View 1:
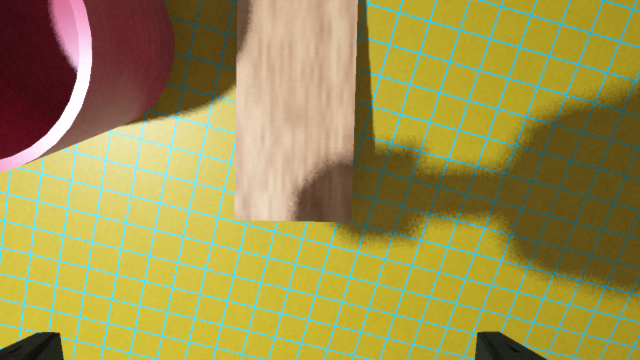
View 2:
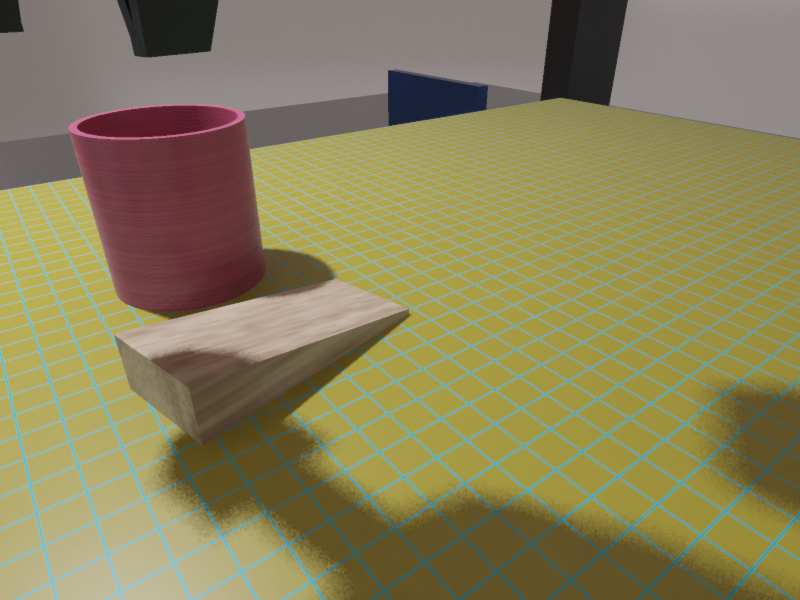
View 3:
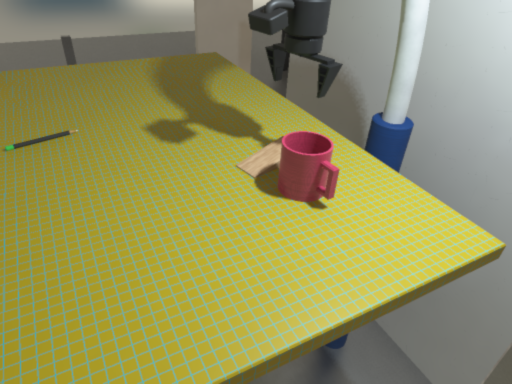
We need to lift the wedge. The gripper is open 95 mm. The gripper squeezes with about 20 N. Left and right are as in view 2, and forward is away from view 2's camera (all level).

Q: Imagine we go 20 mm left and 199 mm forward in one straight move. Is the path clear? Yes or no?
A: Yes
